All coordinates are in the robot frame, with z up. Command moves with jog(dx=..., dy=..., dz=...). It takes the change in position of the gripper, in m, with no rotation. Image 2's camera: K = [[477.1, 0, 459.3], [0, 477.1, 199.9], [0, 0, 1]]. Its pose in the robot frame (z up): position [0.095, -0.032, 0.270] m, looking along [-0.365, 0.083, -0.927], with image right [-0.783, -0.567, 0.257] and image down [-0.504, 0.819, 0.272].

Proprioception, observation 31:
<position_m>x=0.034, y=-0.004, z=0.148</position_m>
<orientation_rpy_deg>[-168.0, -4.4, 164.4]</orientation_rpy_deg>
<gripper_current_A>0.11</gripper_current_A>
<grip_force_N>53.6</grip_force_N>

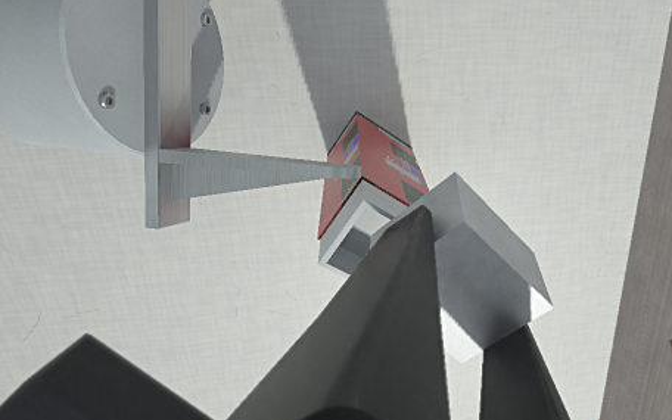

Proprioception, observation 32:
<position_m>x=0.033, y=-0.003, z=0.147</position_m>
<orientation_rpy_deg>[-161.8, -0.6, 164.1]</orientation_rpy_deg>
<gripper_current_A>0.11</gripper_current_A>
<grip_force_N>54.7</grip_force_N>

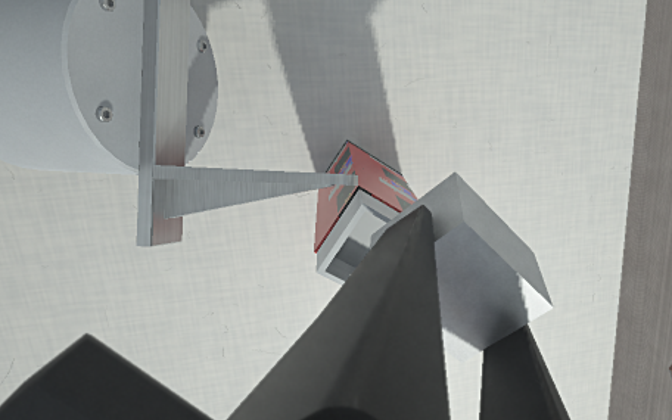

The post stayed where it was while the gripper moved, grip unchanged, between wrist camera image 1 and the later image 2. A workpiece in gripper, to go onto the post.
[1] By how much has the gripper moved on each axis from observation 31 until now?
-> x=-0.001, y=0.001, z=-0.001
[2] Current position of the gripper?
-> x=0.033, y=-0.003, z=0.147
